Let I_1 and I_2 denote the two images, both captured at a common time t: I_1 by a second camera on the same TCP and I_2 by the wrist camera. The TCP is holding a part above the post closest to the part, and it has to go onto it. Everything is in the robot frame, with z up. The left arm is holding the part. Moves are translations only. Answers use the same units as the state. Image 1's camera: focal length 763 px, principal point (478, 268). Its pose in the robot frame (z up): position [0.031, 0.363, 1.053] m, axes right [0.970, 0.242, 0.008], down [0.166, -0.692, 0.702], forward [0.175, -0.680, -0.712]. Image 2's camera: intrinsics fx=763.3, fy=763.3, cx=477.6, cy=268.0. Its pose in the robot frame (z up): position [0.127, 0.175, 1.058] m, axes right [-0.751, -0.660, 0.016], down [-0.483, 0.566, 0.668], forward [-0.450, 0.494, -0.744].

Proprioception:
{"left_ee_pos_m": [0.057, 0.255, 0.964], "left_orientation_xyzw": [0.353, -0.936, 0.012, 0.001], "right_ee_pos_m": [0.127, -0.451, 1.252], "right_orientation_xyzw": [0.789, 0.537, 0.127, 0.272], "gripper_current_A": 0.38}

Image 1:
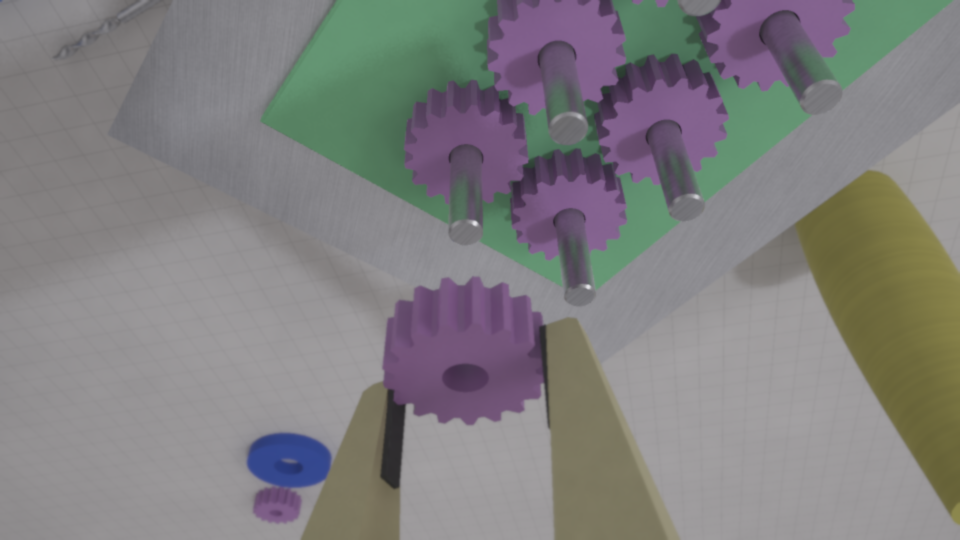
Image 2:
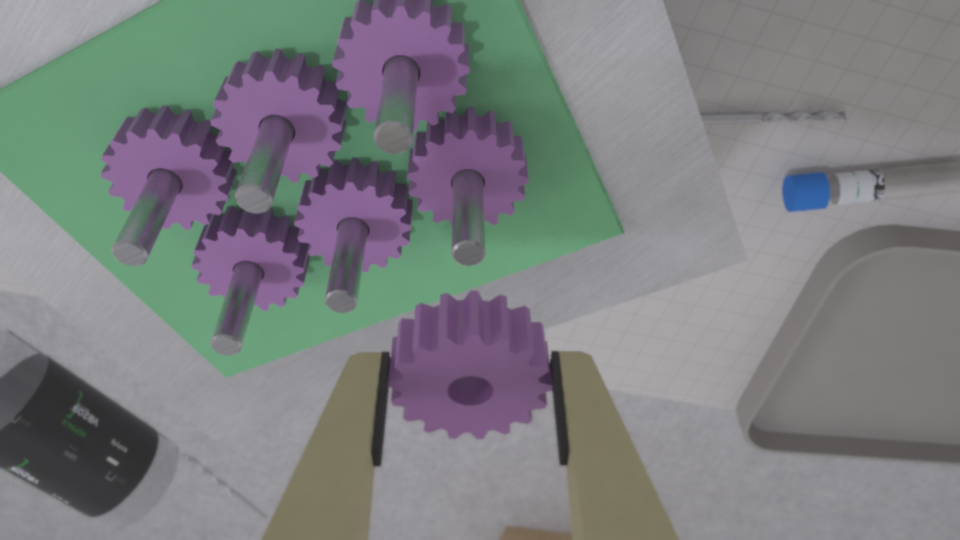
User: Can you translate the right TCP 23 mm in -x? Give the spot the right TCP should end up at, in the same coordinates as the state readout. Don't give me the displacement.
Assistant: [0.104, -0.451, 1.252]
